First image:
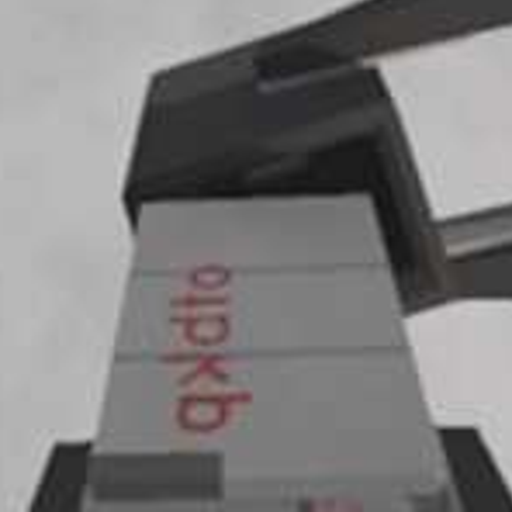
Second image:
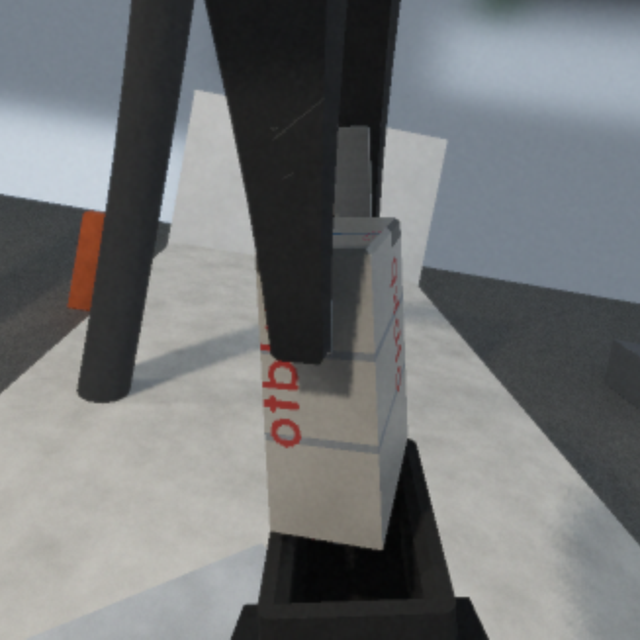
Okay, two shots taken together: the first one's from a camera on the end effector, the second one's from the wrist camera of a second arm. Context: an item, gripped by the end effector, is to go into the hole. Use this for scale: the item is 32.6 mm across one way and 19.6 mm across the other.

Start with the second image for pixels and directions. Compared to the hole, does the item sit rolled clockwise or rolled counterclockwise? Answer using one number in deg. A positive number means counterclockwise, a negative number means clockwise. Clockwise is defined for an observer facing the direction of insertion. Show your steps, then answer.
Across its tip, its midline runs from (305, 475) to (392, 487)
Matched to the hole, that would run from (303, 483) to (392, 479)
So it's rolled about 15° clockwise
So: -15

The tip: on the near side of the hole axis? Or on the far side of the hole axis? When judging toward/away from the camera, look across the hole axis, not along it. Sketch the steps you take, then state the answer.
The second image: tip at (348, 481), hole at (352, 508)
The first image: tip at (259, 265), hole at (288, 243)
Let g be the gap along the axis, d the offset away from the second image's camera, and s the offset to the right in the second image
s ≈ -0.7 mm
In the second image it looks 4.5 mm out along the axis: 0.79 g + 0.61 d = 4.5
In the first image it looks -4.5 mm across the axis (right is positive): -0.98 d - 0.21 s = -4.5
Solving: g = 2.0 mm, d = 4.7 mm
So: Far side

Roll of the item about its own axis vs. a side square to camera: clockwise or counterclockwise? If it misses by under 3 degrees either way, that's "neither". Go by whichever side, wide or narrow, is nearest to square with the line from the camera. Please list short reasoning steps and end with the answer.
Across its tip, its midline runs from (305, 475) to (392, 487)
Square to the camera, that would run from (303, 483) to (392, 479)
So it's rolled about 15° clockwise
So: Clockwise

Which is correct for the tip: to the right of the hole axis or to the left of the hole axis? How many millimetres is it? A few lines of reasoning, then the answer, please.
Tip at (348, 481), hole at (352, 508)
Gap along the axis ≈ 2.0 mm
Pushed straight in, it lands at (348, 491)
Its miss has a component of 3.6 px left
Scale that way ≈ 5.18 px/mm
Offset = 3.6 / 5.18 = 0.7 mm
So: Left, 0.7 mm

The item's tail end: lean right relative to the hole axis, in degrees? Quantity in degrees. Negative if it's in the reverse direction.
0

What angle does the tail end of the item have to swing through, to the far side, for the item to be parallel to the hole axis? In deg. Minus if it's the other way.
-1

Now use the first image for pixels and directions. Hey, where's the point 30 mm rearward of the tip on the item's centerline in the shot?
(265, 427)

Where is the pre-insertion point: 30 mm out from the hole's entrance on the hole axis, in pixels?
(305, 392)

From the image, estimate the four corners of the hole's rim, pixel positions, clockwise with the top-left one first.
(154, 207), (375, 136), (423, 279), (199, 350)

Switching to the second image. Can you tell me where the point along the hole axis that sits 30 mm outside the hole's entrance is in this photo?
(346, 354)

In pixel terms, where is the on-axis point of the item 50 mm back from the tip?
(337, 231)

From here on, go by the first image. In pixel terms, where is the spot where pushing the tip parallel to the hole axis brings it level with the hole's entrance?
(258, 257)
